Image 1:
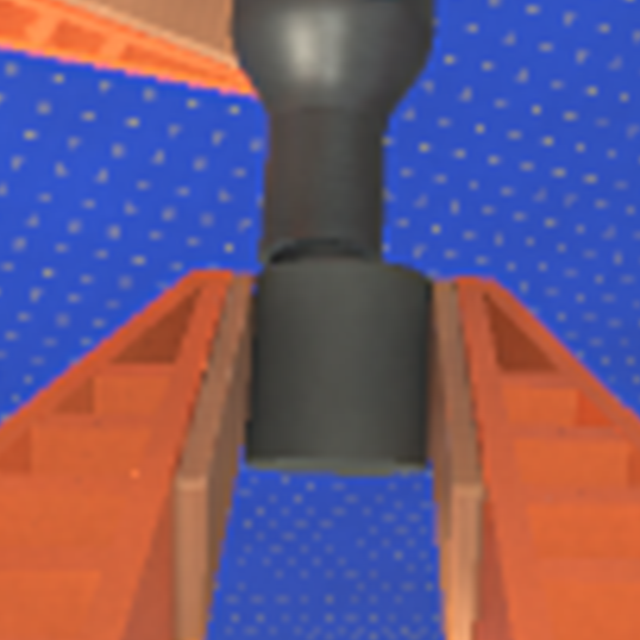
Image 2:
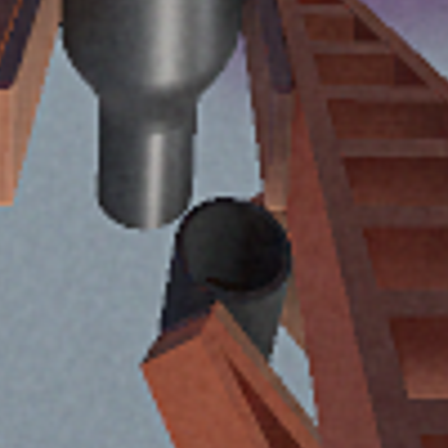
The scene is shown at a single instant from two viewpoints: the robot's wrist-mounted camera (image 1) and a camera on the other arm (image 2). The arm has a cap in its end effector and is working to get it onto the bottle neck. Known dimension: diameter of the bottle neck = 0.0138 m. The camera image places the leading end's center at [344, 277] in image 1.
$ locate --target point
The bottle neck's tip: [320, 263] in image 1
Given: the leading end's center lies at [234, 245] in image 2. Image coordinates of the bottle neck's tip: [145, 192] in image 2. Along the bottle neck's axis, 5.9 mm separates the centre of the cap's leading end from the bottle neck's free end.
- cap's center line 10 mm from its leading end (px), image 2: [223, 298]
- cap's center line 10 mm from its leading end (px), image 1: [340, 382]
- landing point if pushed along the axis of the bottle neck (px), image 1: [347, 219]
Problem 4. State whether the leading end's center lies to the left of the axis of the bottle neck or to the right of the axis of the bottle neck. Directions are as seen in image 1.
right
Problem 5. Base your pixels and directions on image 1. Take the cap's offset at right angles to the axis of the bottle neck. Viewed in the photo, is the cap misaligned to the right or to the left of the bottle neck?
Right
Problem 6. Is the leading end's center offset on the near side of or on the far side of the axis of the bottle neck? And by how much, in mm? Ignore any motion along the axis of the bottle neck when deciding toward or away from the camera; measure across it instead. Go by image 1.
13.3 mm to the near side
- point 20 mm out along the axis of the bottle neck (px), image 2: [141, 302]
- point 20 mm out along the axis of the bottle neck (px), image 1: [310, 454]
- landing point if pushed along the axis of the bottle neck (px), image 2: [236, 211]
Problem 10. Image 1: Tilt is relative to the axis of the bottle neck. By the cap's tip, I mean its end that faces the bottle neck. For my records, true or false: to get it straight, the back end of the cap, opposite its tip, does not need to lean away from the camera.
True
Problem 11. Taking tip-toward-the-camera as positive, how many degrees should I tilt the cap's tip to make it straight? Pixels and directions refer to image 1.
-6.5 degrees
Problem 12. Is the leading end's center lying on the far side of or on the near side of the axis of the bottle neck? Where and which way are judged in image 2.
near side
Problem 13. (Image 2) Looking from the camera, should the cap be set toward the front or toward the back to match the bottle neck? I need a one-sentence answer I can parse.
It should be set toward the back.
